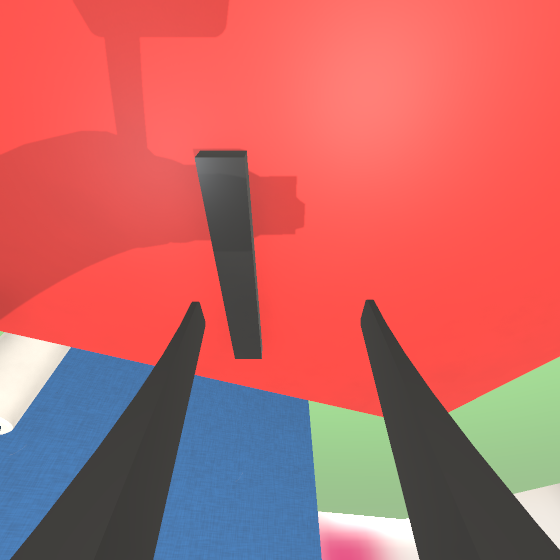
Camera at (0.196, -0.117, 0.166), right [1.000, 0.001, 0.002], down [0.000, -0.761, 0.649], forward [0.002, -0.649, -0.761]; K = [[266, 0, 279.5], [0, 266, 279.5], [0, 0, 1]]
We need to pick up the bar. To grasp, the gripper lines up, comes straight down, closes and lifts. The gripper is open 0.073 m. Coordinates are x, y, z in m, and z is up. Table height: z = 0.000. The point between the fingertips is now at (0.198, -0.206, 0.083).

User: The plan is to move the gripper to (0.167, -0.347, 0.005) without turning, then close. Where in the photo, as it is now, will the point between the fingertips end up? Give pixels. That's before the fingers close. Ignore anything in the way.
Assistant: (250, 349)

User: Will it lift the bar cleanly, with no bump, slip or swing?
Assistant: Yes

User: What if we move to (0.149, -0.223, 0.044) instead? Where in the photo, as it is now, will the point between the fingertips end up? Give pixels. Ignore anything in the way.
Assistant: (201, 283)

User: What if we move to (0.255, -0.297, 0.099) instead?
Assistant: (372, 428)
